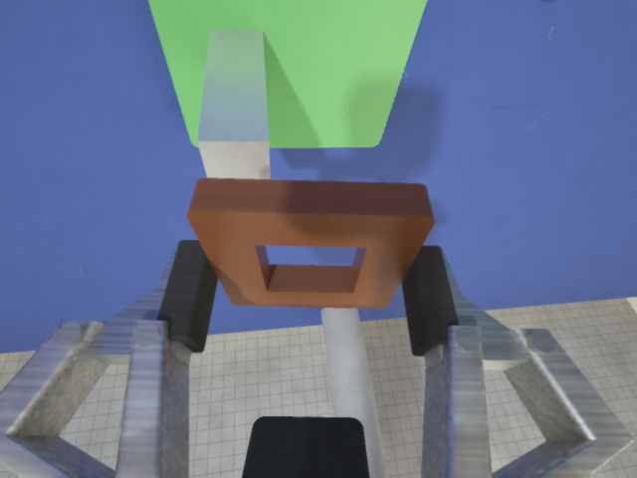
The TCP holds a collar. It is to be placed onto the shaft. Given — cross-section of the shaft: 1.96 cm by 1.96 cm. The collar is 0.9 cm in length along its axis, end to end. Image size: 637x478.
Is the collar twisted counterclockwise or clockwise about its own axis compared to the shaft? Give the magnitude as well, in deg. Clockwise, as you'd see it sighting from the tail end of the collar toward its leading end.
counterclockwise, 3.9°
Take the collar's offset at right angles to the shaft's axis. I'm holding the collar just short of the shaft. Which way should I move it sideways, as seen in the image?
Left.
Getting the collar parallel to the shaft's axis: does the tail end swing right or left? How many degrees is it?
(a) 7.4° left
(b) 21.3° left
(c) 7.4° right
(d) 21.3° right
c
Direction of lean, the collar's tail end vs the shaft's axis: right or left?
left
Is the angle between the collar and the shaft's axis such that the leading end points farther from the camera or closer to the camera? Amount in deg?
farther, 1.2°
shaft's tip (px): [237, 166]
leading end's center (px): [311, 242]
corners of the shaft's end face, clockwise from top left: [197, 141], [268, 141], [270, 186], [210, 188]
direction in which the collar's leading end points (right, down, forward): [0.01, -0.84, 0.55]
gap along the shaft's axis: 29 mm
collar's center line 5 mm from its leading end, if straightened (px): [313, 259]
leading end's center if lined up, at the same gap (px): [236, 248]
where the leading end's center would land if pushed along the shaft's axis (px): [301, 163]
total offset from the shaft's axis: 20 mm
